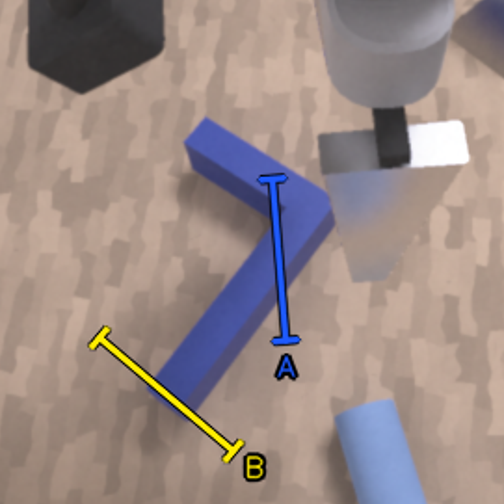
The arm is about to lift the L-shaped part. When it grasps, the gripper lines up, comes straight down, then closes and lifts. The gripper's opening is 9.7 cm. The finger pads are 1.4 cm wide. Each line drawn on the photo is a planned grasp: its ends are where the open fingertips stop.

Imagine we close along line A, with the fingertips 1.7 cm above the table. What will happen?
A finger hits the L-shaped part on the way in.
